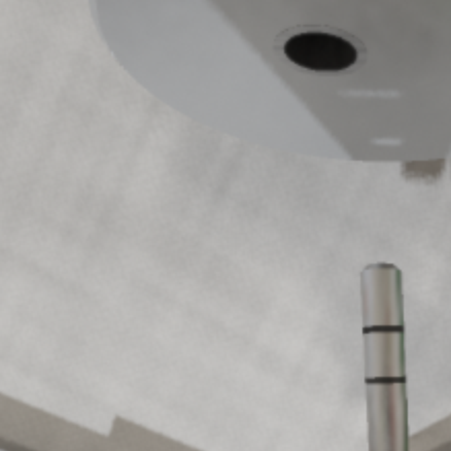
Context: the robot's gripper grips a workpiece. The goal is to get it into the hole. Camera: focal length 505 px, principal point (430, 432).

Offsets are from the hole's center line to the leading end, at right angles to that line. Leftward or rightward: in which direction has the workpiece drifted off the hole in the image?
Rightward
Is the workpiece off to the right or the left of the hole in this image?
The right
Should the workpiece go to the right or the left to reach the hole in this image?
The left
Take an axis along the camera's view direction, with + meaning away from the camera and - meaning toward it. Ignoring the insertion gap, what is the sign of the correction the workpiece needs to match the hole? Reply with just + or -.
-
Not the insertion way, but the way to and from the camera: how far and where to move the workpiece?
27 mm closer to the camera
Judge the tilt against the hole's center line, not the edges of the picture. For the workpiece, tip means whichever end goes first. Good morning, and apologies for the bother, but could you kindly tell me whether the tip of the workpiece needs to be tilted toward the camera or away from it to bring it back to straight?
Toward
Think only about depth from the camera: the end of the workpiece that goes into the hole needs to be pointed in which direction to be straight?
Toward the camera
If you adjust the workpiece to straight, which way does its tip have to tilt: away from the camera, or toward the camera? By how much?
Toward the camera, 4 degrees
